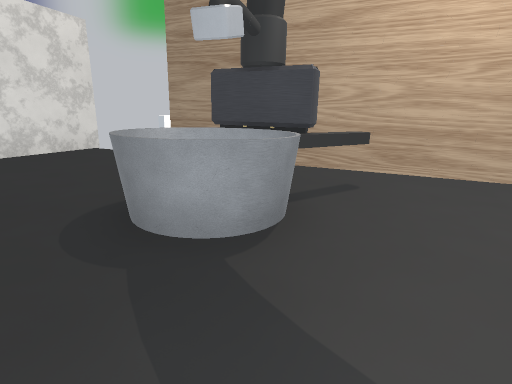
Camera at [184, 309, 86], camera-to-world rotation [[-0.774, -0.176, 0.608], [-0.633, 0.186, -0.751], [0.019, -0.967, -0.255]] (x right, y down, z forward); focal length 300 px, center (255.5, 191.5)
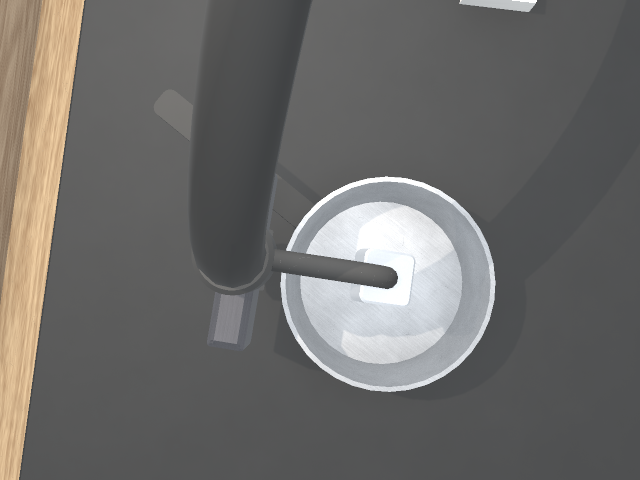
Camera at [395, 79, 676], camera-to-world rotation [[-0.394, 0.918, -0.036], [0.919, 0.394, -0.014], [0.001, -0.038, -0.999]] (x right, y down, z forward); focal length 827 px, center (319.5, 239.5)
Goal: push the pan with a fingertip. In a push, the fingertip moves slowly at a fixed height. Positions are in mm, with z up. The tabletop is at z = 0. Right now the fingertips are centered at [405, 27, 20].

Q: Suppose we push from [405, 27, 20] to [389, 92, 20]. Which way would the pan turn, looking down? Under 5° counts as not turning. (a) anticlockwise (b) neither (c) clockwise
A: b
